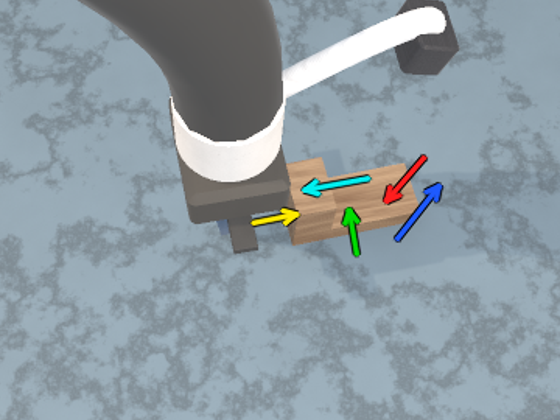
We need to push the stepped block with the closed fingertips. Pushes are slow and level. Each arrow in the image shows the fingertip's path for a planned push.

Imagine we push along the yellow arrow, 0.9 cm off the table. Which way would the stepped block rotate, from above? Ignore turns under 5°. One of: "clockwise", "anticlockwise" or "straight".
straight
